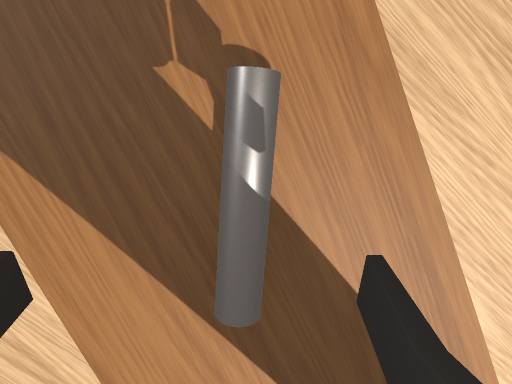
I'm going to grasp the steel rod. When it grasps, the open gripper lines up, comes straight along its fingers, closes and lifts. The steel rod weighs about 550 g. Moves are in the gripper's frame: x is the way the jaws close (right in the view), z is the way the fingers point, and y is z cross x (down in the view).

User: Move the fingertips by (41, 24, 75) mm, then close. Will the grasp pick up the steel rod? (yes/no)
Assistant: yes

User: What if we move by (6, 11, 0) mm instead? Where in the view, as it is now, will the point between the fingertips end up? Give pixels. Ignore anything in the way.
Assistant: (215, 306)
